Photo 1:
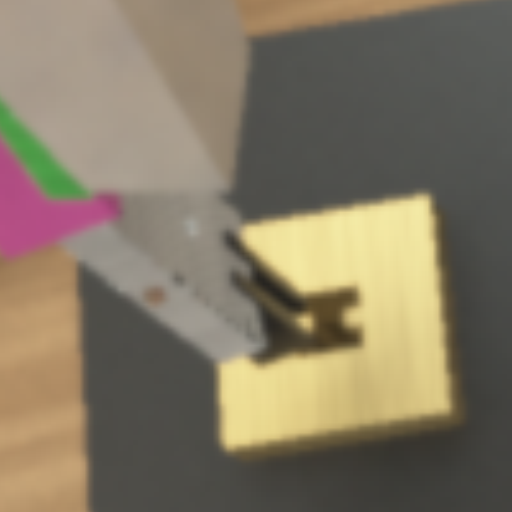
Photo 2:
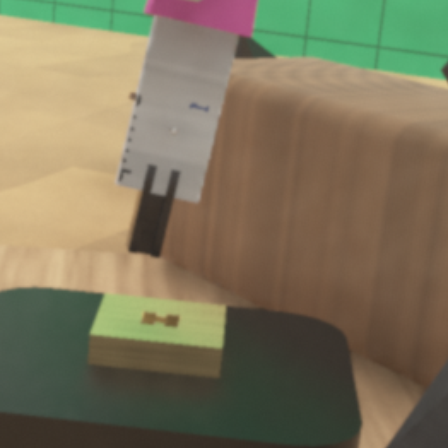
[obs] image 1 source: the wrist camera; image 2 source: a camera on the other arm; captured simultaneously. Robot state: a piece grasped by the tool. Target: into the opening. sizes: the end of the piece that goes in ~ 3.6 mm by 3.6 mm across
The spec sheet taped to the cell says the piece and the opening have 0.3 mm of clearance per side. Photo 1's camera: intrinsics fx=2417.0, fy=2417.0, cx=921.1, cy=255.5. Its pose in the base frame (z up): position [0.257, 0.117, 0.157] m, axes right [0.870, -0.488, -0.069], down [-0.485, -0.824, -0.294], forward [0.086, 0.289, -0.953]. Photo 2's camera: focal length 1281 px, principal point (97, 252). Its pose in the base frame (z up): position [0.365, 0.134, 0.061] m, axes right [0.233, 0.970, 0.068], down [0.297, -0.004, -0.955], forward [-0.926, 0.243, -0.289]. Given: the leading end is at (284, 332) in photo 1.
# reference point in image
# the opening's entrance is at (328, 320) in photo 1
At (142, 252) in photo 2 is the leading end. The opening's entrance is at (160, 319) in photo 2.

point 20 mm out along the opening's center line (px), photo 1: (218, 223)
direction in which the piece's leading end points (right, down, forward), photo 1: [0.22, 0.40, 0.89]
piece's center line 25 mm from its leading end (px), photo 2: (195, 30)
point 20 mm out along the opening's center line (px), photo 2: (176, 145)
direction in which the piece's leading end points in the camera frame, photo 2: [-0.22, 0.96, 0.17]
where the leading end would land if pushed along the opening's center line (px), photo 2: (137, 314)
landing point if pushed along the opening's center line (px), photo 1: (322, 363)

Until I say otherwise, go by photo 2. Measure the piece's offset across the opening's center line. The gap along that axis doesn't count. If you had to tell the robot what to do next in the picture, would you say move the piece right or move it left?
I'd say move it right.

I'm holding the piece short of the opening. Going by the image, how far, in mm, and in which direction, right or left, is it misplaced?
3 mm, left

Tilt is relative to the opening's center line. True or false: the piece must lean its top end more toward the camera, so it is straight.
True

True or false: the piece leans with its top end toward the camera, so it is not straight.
False

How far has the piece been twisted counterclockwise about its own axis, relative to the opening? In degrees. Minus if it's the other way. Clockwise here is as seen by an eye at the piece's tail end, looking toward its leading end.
9

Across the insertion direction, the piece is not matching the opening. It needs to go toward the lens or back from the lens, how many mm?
Toward the lens, 1 mm.

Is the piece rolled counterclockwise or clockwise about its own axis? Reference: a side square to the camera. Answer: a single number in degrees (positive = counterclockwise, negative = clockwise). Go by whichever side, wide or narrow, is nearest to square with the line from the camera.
7

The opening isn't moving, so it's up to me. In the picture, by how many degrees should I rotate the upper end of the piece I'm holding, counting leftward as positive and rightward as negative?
9°
